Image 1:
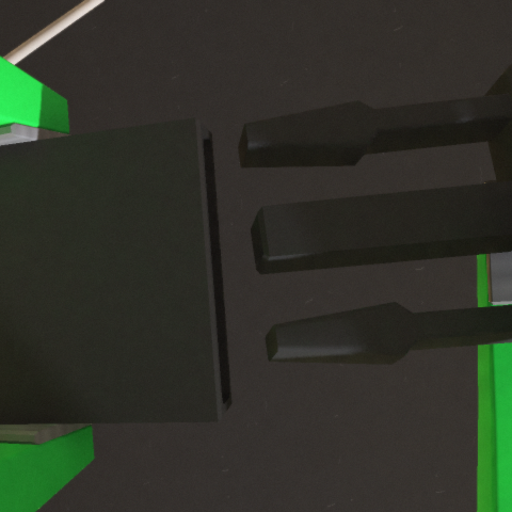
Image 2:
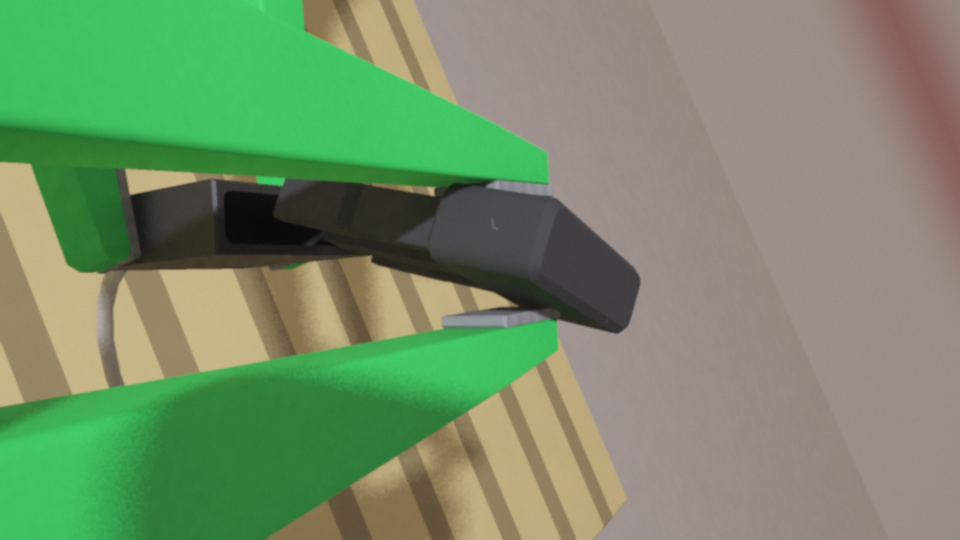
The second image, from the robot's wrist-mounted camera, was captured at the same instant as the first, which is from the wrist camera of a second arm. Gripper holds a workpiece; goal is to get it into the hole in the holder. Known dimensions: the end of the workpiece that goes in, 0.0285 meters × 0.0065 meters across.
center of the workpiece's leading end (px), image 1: x=256, y=241
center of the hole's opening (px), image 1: x=216, y=269
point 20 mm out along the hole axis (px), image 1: x=417, y=253
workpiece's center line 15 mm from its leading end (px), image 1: x=400, y=227
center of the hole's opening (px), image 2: x=303, y=221
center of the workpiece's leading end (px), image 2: x=338, y=222
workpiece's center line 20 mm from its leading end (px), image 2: x=448, y=245
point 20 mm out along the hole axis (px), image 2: x=410, y=206
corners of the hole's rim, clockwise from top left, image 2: x=222, y=189, x=366, y=202, x=369, y=246, x=225, y=243
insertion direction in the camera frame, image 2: [-0.84, 0.06, 0.54]
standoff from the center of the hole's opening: 0.0044 m
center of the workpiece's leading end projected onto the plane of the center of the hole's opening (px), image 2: x=316, y=225
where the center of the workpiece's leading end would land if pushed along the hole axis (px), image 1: x=215, y=245

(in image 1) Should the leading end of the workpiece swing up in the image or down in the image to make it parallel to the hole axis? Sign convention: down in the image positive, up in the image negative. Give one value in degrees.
-1

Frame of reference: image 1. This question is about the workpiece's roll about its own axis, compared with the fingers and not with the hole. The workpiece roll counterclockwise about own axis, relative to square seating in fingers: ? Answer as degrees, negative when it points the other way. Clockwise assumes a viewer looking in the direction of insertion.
-18

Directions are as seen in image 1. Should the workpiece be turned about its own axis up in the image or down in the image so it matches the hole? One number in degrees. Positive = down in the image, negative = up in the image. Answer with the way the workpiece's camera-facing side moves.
+16

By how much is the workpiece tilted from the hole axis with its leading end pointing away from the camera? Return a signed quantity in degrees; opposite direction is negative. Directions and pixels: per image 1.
-14

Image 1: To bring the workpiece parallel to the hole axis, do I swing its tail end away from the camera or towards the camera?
towards

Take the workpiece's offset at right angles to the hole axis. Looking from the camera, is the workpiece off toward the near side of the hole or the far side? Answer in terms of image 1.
Far side

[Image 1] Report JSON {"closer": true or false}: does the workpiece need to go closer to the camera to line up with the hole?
{"closer": true}
